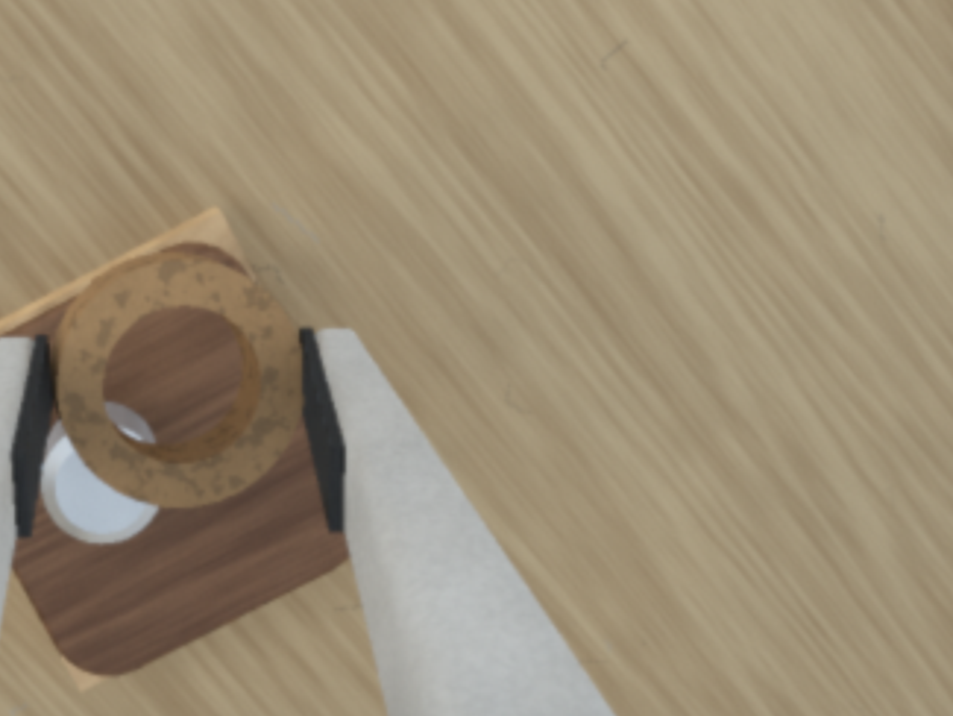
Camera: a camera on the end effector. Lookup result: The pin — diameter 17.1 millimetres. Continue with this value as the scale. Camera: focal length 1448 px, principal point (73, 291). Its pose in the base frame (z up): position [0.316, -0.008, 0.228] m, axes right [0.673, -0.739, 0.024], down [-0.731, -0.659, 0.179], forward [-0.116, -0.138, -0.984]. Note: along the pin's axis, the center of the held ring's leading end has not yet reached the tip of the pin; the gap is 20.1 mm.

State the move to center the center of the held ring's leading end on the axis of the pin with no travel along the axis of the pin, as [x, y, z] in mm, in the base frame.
[-20.1, -7.7, 1.0]
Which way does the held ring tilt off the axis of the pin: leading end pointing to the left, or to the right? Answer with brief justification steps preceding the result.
Leading end at (167, 370)
10 mm back along its center line: (182, 385)
If it were straight, that would be at (172, 384)
The difference has a component of 9.7 px to the right
At about 8.57 px/mm, that's 9.7 / 8.57 = 1.1 mm
Its rear end leans asin(1.1 / 10) = 6° that way, so its leading end points to the left
Final answer: left
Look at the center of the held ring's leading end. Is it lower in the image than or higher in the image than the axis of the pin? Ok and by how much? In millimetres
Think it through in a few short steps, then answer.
Leading end at (167, 370), pin at (102, 487)
Gap along the axis ≈ 20.1 mm
Pushed straight on, it lands at (159, 345)
Its miss has a component of 142.9 px toward the top of the picture
Scale that way ≈ 7.12 px/mm
Offset = 142.9 / 7.12 = 20.1 mm
Final answer: higher, 20.1 mm
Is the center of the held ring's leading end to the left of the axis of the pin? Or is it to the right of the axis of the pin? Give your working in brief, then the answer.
Leading end at (167, 370), pin at (102, 487)
Gap along the axis ≈ 20.1 mm
Pushed straight on, it lands at (159, 345)
Its miss has a component of 56.7 px to the right
Scale that way ≈ 7.24 px/mm
Offset = 56.7 / 7.24 = 7.8 mm
Final answer: right
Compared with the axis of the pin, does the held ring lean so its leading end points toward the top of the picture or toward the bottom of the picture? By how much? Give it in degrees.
0 degrees
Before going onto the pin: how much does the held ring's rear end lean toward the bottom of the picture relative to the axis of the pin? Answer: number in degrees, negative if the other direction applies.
0
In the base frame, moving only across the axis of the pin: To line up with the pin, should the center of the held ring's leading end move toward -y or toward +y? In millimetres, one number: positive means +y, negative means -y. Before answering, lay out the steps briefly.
Move to the right ≈ -7.8 mm, along [0.67, -0.74, 0.03]
Move toward the bottom of the picture ≈ 20.1 mm, along [-0.74, -0.67, 0.06]
y: -7.8 × -0.74 + 20.1 × -0.67 = -7.7 mm
Final answer: -7.7
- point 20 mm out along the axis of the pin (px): (103, 528)
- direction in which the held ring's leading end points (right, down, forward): [-0.10, -0.12, 0.99]
